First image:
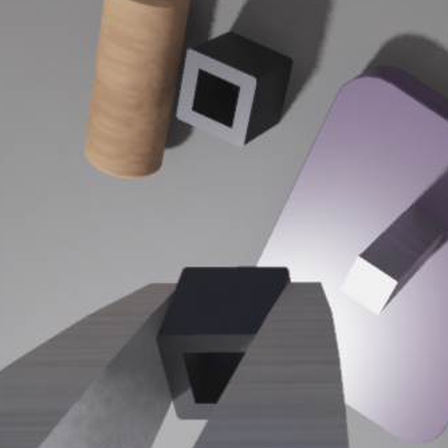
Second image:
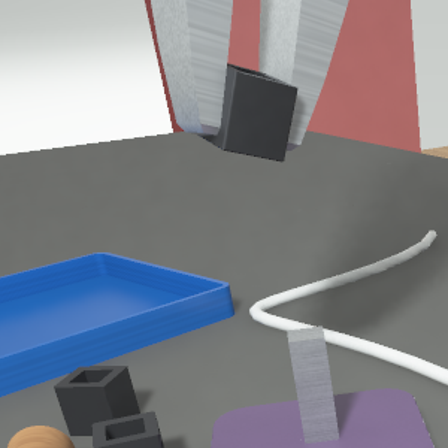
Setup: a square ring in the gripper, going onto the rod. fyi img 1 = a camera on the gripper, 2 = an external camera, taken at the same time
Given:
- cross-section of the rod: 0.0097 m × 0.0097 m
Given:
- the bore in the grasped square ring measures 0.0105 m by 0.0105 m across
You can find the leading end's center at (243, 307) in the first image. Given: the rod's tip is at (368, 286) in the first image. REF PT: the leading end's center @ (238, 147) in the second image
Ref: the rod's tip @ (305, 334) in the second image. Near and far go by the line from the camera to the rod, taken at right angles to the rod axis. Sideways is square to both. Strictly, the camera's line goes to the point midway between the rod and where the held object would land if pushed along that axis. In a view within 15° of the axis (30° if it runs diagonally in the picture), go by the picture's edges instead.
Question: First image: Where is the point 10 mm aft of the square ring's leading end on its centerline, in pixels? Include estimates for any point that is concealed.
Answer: (232, 346)
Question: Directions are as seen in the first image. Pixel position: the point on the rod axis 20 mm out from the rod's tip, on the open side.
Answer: (326, 330)
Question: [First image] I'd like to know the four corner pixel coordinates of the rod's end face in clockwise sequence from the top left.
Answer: (357, 256), (397, 282), (378, 315), (339, 290)
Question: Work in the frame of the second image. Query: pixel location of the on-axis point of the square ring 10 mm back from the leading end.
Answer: (245, 105)
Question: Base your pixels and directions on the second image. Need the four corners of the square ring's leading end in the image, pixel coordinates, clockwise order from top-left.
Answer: (191, 132), (253, 144), (285, 162), (222, 150)
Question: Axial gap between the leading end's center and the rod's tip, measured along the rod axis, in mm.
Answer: 45.6 mm
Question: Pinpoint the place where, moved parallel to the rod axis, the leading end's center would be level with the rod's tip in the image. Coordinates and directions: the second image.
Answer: (269, 321)
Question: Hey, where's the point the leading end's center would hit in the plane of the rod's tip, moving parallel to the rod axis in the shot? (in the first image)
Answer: (357, 207)
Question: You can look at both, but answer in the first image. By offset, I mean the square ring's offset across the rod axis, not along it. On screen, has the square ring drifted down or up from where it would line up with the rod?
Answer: Up
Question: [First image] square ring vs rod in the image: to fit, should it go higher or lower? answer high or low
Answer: low
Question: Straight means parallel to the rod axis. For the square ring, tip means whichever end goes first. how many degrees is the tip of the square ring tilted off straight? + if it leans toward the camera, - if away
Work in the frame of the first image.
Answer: -5°
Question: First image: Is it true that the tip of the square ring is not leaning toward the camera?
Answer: Yes
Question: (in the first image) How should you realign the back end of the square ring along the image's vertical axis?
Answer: Tilt it up
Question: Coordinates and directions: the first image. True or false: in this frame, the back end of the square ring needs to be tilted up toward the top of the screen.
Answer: True
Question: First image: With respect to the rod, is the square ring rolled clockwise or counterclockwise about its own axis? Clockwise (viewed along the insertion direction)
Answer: Counterclockwise
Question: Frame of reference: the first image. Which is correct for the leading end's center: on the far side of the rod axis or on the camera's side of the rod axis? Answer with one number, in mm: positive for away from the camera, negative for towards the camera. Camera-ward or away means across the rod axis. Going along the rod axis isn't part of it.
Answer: -11.6
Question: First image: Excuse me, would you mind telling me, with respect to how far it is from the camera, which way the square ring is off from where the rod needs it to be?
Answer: Too near the camera
